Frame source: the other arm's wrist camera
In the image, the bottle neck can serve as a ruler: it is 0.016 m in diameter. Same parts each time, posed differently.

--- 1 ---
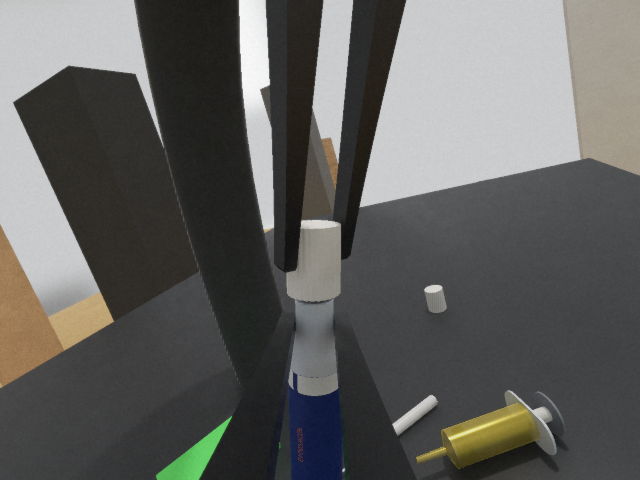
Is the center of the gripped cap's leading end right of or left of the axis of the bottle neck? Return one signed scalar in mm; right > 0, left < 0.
-0.2
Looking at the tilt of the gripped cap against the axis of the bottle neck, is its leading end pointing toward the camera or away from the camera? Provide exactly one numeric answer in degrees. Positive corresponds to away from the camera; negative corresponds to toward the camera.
0.0
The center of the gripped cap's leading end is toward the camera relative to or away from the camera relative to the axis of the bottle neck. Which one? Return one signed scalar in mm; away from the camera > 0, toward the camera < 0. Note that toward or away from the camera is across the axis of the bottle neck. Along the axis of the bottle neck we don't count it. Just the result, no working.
0.0
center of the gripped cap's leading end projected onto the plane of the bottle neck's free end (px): [313, 297]
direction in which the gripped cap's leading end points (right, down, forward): [0.01, 0.98, 0.20]

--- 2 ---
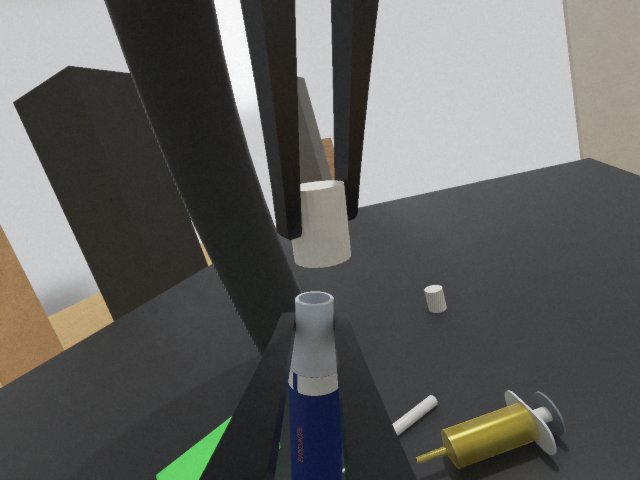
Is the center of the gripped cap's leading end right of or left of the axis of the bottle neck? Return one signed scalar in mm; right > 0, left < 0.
3.6
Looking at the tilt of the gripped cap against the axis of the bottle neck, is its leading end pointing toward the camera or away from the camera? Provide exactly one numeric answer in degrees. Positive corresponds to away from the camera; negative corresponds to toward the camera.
5.2
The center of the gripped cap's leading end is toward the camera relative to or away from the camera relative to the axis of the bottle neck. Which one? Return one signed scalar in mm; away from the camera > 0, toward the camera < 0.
-4.5
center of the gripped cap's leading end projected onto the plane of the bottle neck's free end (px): [323, 301]
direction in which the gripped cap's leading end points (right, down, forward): [0.12, 0.95, 0.29]

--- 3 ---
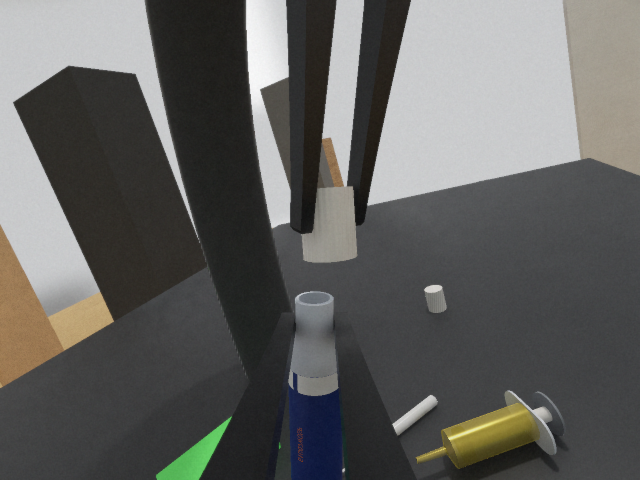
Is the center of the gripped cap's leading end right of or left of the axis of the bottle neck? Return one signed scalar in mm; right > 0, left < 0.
6.7
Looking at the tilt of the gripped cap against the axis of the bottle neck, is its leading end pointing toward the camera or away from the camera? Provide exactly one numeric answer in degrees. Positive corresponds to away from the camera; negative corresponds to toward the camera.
-4.6
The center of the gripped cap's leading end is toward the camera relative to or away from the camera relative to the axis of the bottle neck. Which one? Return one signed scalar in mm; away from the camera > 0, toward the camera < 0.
2.8
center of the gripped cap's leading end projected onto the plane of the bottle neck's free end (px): [330, 295]
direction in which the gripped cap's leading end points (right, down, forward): [0.07, 0.99, 0.12]

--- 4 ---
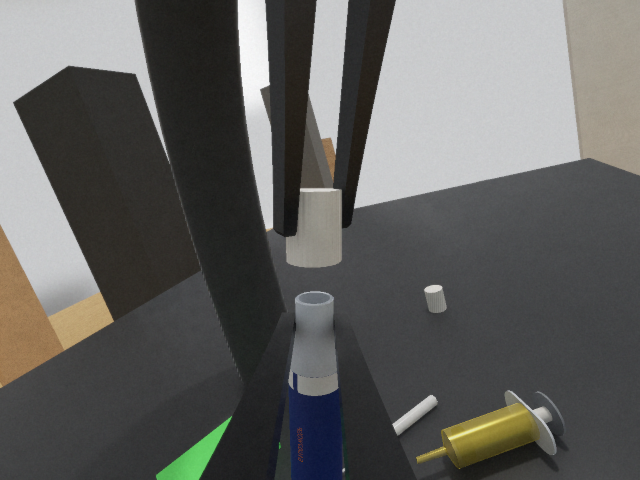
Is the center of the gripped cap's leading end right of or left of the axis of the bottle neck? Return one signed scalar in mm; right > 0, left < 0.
0.0
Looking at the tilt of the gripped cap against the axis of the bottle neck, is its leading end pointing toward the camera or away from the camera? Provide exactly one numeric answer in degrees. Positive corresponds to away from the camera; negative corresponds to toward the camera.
0.0
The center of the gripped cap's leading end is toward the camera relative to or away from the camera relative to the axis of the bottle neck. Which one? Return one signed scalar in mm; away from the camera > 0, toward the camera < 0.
0.0
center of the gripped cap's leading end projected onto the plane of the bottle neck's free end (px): [314, 297]
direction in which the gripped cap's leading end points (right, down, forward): [0.01, 0.98, 0.20]

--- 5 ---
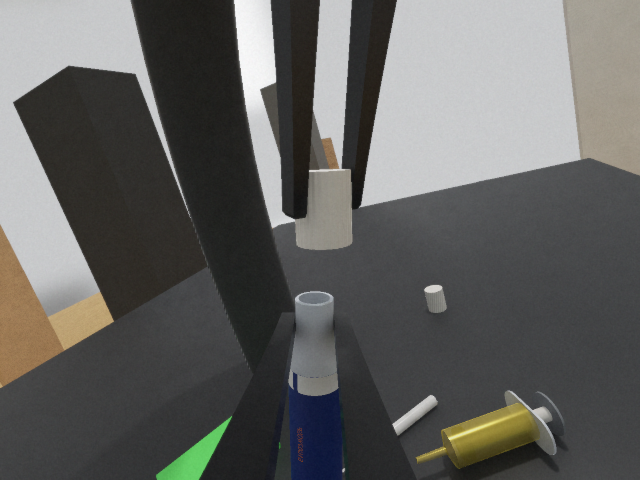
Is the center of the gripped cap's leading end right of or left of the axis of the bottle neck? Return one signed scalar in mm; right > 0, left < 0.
4.2
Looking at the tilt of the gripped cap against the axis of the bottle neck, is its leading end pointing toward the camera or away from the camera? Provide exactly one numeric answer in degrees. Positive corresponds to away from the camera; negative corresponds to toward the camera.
1.5
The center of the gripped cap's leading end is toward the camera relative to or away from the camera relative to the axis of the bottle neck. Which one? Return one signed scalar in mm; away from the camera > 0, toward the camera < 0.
-1.7
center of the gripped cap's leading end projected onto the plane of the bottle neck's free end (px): [324, 299]
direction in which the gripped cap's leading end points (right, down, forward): [0.04, 0.97, 0.23]

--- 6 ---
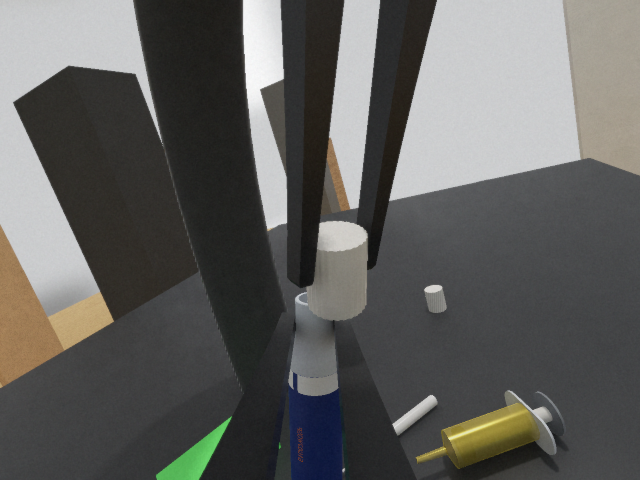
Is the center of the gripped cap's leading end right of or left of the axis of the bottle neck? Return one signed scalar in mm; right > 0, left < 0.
8.9
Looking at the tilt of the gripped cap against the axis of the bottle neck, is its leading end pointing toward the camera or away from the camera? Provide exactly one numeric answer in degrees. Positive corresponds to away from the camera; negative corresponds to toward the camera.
16.8
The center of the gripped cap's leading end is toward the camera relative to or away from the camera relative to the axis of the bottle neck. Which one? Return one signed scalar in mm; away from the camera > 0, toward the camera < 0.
-12.1
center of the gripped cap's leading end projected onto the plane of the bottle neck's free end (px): [337, 309]
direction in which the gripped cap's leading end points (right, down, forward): [0.05, 0.88, 0.47]

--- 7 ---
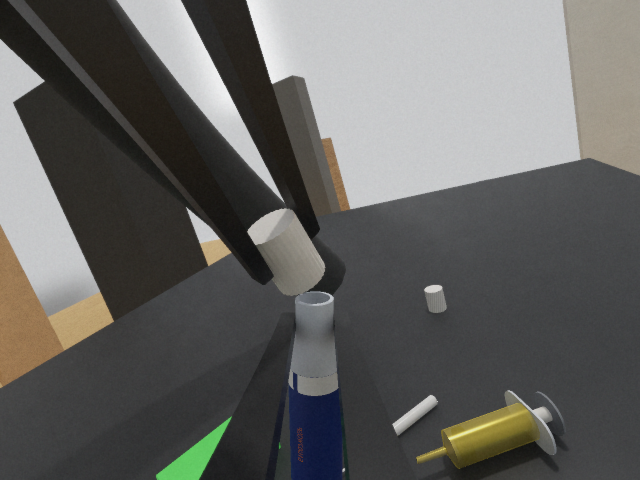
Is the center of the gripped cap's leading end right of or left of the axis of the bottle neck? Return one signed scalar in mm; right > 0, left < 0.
-5.1
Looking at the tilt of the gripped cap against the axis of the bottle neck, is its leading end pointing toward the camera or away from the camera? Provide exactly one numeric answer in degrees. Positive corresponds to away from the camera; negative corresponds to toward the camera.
22.1
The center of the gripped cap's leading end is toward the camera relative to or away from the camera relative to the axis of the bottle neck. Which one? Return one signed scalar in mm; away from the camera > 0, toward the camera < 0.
7.0
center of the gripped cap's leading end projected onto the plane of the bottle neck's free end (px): [302, 292]
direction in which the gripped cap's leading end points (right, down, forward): [0.42, 0.74, 0.52]

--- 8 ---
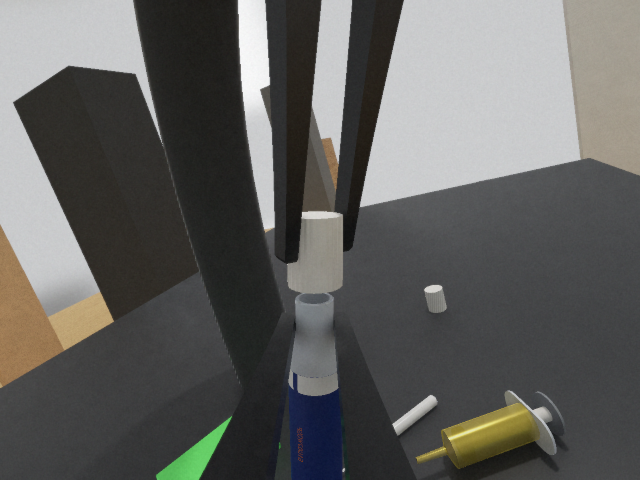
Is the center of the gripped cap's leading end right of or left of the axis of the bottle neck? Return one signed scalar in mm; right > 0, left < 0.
0.4
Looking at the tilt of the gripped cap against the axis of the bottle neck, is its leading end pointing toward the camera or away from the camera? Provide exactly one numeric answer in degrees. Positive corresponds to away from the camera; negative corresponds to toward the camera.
0.0
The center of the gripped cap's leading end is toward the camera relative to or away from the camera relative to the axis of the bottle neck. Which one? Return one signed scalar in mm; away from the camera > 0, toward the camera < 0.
-2.1
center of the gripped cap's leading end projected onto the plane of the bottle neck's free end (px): [315, 299]
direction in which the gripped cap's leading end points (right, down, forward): [0.01, 0.98, 0.20]
